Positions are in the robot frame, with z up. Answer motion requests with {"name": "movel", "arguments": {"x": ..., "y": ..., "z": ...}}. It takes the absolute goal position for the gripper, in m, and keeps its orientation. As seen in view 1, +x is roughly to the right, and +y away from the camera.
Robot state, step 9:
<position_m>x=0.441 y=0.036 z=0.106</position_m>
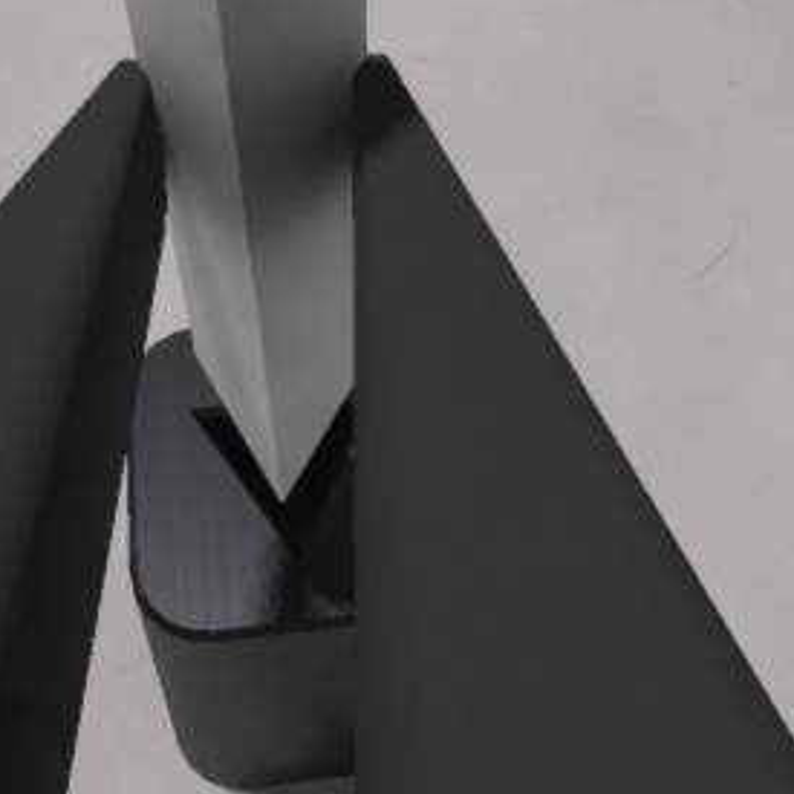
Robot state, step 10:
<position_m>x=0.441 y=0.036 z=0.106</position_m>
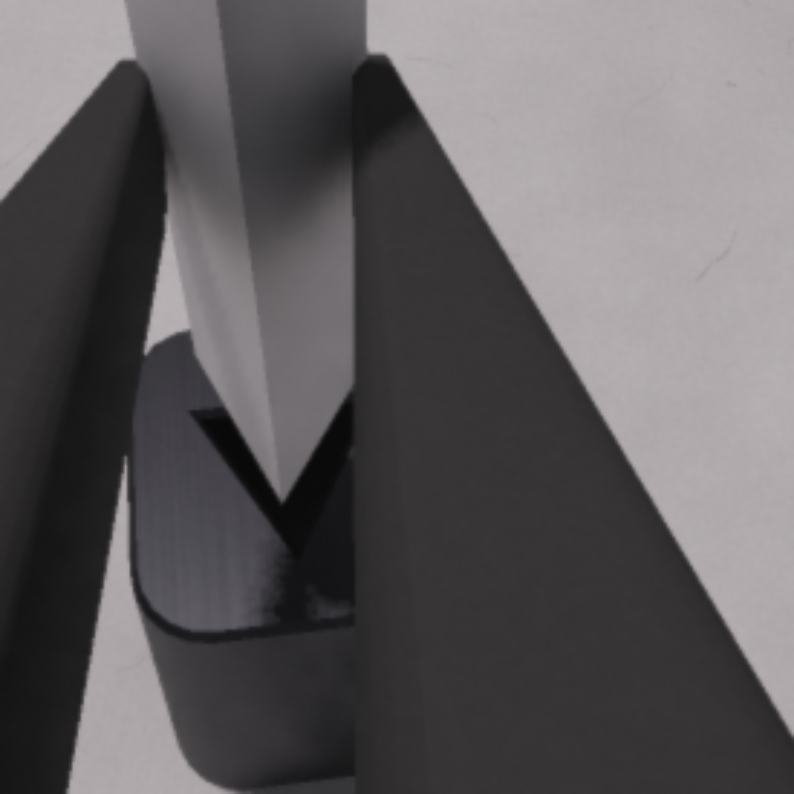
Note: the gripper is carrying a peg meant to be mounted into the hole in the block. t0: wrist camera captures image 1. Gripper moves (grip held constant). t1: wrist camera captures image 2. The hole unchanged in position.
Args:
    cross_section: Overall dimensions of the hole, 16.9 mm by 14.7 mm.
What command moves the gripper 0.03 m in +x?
{"name": "movel", "arguments": {"x": 0.471, "y": 0.036, "z": 0.106}}
